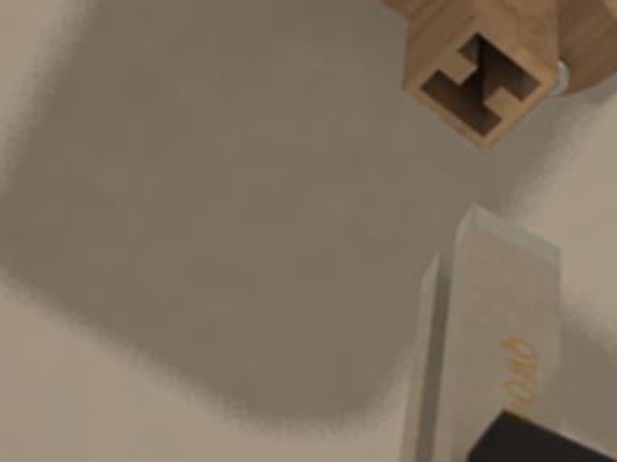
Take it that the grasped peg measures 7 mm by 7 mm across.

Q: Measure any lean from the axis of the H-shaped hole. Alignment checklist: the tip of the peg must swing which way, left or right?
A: left

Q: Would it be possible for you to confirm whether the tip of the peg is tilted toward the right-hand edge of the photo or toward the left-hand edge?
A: It is tilted toward the right-hand edge.

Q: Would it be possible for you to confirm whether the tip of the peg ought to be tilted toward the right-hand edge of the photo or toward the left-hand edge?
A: It ought to be tilted toward the left-hand edge.

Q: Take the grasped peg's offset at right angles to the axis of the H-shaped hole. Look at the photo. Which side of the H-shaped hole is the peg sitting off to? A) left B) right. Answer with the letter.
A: B

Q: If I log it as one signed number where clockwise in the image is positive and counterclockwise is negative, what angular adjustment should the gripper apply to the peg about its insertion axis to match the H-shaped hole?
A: 12°

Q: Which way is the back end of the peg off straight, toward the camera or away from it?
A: Toward the camera, by 3°.

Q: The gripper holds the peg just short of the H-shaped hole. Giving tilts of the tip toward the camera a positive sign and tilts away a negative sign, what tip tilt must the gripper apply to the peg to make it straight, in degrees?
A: +3°

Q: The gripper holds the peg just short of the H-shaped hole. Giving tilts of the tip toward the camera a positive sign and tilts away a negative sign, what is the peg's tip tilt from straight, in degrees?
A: -3°
